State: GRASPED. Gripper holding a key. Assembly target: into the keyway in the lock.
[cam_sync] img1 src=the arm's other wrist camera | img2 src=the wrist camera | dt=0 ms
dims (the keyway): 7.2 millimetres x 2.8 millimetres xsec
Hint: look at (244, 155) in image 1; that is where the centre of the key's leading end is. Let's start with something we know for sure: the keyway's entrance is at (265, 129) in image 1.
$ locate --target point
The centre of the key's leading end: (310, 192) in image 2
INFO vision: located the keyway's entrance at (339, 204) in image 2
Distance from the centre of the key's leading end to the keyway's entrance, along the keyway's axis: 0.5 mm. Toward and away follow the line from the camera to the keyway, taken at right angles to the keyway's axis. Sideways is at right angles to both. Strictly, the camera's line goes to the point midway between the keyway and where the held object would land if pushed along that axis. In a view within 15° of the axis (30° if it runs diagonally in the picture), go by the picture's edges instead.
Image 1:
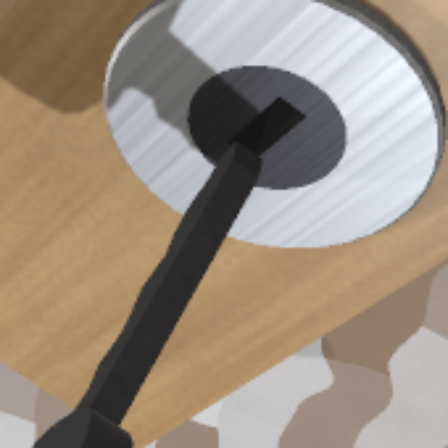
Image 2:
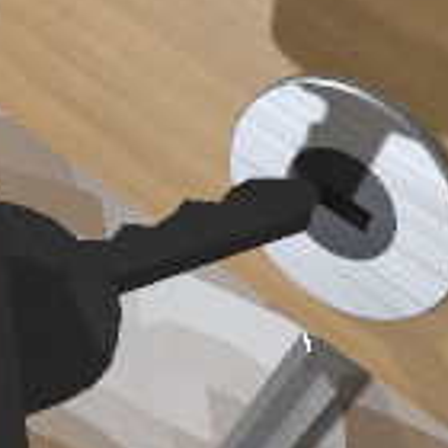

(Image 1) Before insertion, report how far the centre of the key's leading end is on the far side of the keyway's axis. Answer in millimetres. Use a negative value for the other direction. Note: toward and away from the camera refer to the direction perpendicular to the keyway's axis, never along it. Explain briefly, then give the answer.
Image 1: tip at (244, 155), keyway at (265, 129)
Image 2: tip at (310, 192), keyway at (339, 204)
Let g be the gap along the axis, d the offset away from image 1's camera, and s the offset to the right in image 1
s ≈ -0.9 mm
In image 1 it looks 2.5 mm out along the axis: 0.68 g + 0.73 d = 2.5
In image 2 it looks -2.7 mm across the axis (down is positive): -0.71 d + 0.71 s = -2.7
Solving: g = 0.6 mm, d = 2.9 mm
Answer: 2.9
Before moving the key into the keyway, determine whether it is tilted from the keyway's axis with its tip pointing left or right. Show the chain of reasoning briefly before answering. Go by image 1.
Tip at (244, 155)
20 mm back along its center line: (131, 351)
If it were straight, that would be at (179, 335)
The difference has a component of 40.3 px left
At about 13.32 px/mm, that's 40.3 / 13.32 = 3.0 mm
Its rear end leans asin(3.0 / 20) = 9° that way, so its tip points right
Answer: Right
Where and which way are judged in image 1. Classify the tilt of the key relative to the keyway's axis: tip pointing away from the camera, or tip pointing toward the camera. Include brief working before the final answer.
Tip at (244, 155)
20 mm back along its center line: (131, 351)
If it were straight, that would be at (179, 335)
The difference has a component of 40.8 px away from the camera
At about 8.06 px/mm, that's 40.8 / 8.06 = 5.1 mm
Its rear end leans asin(5.1 / 20) = 15° that way, so its tip points toward the camera
Answer: Toward
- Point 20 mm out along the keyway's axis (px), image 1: (202, 310)
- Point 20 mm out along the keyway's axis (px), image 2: (219, 304)
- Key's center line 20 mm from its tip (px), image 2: (149, 246)
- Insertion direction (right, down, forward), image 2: [0.69, -0.44, 0.57]
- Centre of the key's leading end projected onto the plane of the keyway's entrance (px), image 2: (313, 190)
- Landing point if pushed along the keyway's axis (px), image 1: (245, 150)
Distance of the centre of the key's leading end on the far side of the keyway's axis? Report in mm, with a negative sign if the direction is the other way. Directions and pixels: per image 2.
1.4
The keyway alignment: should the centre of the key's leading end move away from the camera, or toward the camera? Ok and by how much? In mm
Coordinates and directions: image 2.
1.4 mm toward
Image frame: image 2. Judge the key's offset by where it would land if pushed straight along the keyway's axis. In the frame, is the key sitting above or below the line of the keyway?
Above
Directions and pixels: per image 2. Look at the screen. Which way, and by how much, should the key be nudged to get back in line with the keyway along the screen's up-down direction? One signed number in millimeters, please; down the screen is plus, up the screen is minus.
+2.7 mm
